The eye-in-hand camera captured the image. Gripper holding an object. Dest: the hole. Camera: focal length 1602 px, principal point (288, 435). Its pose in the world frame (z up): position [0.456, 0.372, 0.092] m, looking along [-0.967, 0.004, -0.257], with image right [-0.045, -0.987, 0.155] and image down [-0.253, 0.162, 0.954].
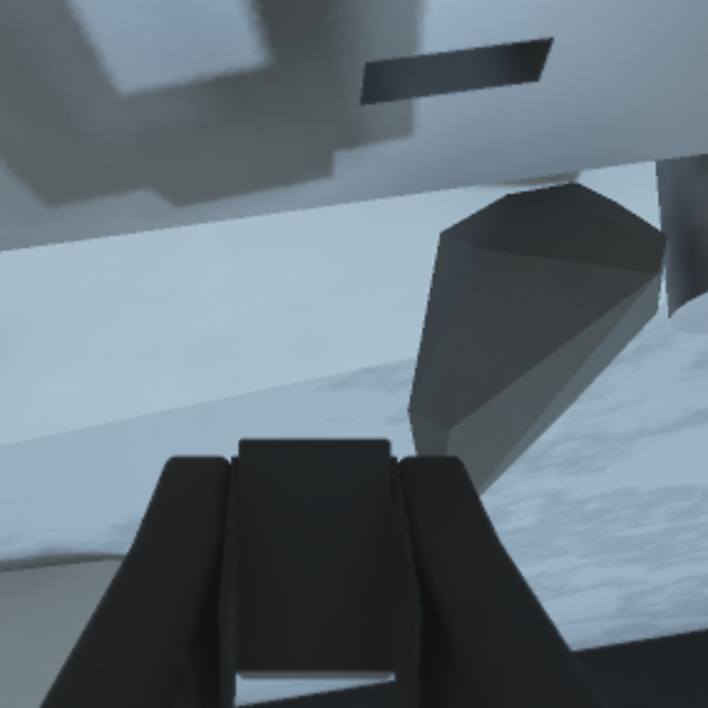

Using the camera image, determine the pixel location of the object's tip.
(314, 443)

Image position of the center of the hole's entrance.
(454, 72)

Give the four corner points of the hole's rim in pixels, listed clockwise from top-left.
(365, 62), (554, 37), (539, 81), (359, 105)

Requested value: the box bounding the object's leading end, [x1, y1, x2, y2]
[242, 437, 386, 448]

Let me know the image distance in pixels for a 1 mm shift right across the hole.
10.1

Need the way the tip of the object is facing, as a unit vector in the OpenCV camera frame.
[0.00, -0.98, 0.19]

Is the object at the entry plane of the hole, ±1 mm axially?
no

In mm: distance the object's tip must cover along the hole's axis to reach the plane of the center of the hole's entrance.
25.9 mm

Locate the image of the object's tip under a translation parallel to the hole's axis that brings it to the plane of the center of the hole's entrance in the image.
(280, 239)

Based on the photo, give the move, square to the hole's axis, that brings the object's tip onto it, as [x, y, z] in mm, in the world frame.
[36.4, -19.4, 0.0]

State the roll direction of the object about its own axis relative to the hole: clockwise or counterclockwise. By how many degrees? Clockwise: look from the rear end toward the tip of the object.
counterclockwise, 1°

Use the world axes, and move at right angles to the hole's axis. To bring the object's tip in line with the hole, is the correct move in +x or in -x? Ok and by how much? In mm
+x, 36.4 mm

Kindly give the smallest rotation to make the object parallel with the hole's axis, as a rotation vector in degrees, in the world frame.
[9, 4, 0]

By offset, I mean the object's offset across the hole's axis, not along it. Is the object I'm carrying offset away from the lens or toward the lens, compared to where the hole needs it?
It's offset away from the lens.

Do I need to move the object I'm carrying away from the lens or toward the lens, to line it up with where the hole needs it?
I need to move it toward the lens.

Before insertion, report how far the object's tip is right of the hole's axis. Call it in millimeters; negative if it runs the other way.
-22.0

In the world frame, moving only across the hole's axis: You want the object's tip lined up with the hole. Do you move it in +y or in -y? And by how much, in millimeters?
-y, 19.4 mm

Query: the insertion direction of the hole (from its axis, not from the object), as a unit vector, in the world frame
[0.00, 0.00, -1.00]

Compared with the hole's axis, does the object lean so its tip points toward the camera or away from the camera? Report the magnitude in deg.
toward, 3°

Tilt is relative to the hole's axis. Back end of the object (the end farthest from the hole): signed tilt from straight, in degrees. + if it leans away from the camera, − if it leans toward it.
3°

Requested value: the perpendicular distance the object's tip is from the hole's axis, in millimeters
41.3 mm
